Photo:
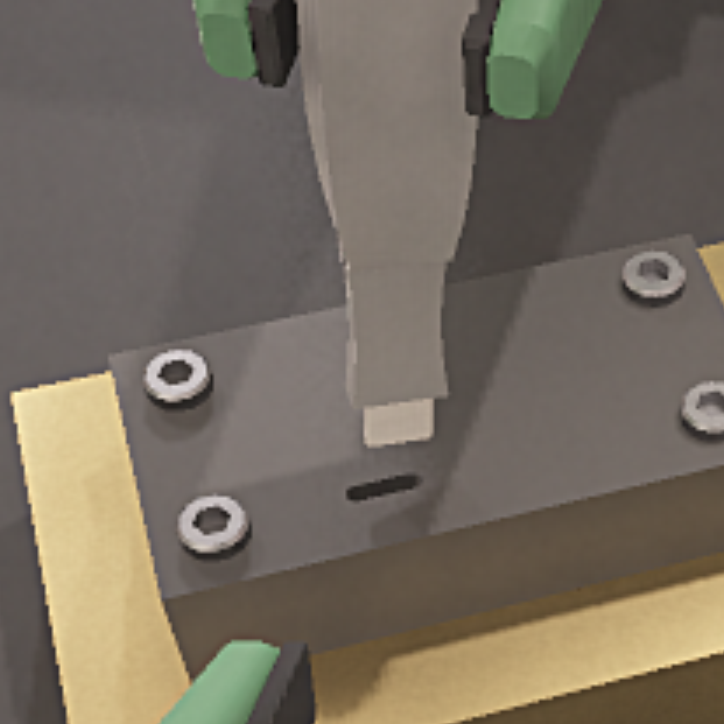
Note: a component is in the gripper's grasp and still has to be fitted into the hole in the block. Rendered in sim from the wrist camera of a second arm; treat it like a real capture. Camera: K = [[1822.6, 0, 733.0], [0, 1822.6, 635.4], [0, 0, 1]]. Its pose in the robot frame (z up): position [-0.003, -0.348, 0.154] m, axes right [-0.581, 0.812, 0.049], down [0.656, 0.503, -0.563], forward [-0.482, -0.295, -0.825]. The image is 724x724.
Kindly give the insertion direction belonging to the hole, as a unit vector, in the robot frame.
[0.00, 0.00, -1.00]

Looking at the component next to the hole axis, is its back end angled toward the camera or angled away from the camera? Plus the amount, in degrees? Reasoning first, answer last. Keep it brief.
If it were straight, the component would be seen about 41° from end-on
It's seen about 47° from end-on
Its back end leans 47 - 41 = 6° away from the camera, so its bottom points toward the camera
Answer: Away, 6°

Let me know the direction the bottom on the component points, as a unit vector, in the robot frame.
[0.14, 0.02, -0.99]

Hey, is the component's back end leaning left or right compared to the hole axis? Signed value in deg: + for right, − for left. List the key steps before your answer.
Bottom at [398, 439]
30 mm back along its center line: [389, 137]
If it were straight, that would be at [355, 168]
The difference has a component of 38.8 px right
At about 13.87 px/mm, that's 38.8 / 13.87 = 2.8 mm
Its back end leans asin(2.8 / 30) = 5° that way, so its bottom points left
Answer: 5

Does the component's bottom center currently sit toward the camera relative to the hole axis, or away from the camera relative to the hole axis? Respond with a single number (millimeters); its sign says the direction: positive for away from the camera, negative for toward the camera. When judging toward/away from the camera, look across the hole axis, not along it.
2.8

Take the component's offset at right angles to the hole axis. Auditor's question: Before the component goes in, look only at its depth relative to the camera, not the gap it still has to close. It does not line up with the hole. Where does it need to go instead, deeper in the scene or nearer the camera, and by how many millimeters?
Nearer the camera, 2.8 mm

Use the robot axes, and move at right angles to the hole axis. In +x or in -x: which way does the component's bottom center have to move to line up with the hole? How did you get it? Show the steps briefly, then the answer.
Move right ≈ -1.9 mm, along [-0.75, 0.66, 0.00]
Move away from the camera ≈ -2.8 mm, along [-0.66, -0.75, 0.00]
x: -1.9 × -0.75 + -2.8 × -0.66 = 3.3 mm
Answer: +x
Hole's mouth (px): [383, 487]
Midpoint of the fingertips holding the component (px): [370, 66]
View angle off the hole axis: 39°
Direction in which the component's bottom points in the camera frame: [-0.11, 0.66, 0.74]
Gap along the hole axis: 2.8 mm
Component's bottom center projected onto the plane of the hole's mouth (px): [401, 459]
